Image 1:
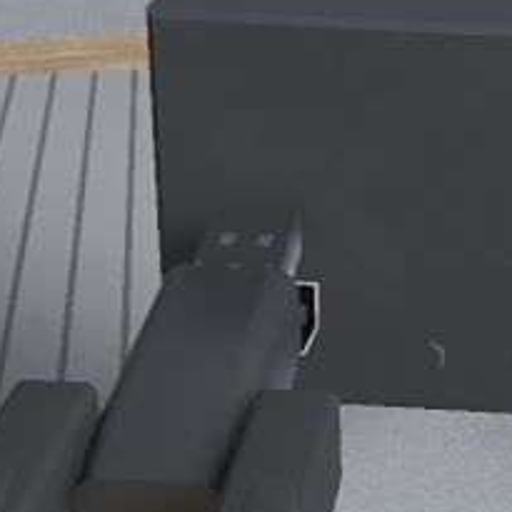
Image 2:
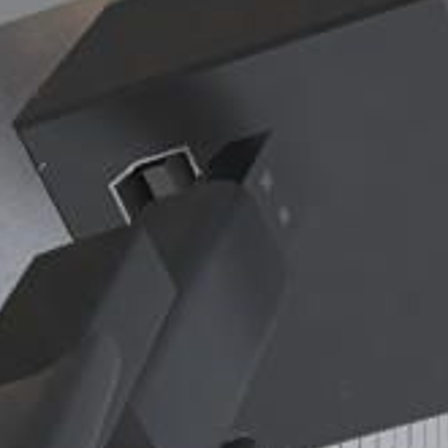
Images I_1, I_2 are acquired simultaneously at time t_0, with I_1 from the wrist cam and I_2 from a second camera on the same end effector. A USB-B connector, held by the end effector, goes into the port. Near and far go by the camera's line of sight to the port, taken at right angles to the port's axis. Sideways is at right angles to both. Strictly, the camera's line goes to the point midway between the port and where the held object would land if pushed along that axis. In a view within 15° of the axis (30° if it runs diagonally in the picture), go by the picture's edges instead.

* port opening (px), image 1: (273,316)
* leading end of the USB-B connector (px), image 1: (260,240)
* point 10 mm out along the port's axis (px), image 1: (253,371)
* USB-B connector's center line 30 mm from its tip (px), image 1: (184,445)
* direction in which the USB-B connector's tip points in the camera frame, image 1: [0.04, -0.44, 0.90]
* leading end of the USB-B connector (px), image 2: (255,176)
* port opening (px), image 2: (165,201)
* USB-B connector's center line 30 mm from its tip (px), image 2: (142,382)
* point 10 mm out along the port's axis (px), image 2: (135,256)
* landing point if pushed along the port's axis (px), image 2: (261,164)
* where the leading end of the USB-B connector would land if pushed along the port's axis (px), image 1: (265,229)
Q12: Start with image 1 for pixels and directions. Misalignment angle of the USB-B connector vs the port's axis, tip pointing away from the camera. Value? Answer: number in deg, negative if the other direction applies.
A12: -4
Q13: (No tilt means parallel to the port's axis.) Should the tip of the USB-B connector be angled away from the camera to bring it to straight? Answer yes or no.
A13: yes
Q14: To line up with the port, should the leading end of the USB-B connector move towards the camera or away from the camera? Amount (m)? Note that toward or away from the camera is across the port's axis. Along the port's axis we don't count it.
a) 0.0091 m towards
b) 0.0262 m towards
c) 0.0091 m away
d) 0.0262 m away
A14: c
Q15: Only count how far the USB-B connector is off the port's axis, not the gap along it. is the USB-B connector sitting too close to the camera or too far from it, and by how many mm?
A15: too close to the camera, 9.1 mm
